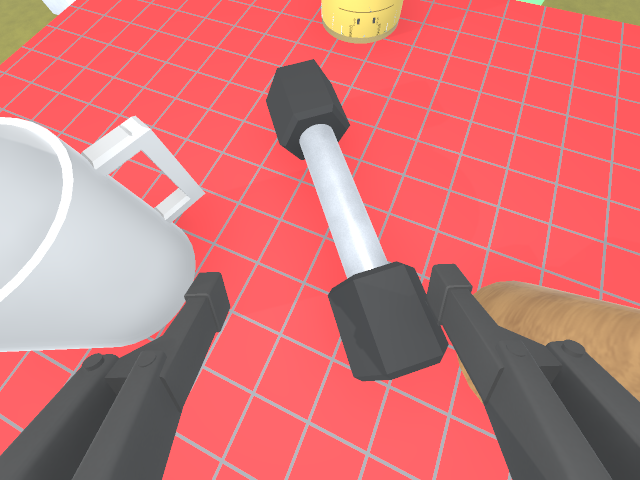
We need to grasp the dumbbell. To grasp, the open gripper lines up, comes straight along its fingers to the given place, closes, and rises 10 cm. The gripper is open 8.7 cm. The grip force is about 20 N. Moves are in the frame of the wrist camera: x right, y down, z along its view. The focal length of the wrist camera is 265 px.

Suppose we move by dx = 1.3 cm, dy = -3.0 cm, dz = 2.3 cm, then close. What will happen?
It slips out as the fingers close.

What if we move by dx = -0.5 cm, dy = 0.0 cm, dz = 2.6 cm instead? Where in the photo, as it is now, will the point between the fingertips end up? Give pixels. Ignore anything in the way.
[316, 278]

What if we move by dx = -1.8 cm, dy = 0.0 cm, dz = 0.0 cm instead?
[285, 287]

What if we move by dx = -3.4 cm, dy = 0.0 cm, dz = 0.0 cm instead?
[248, 287]

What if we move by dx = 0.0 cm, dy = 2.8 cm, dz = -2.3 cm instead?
[328, 379]

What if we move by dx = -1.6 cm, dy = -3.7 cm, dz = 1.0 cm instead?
[292, 203]

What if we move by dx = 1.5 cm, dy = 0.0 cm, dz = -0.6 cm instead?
[362, 289]

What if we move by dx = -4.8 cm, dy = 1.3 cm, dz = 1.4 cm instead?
[226, 308]
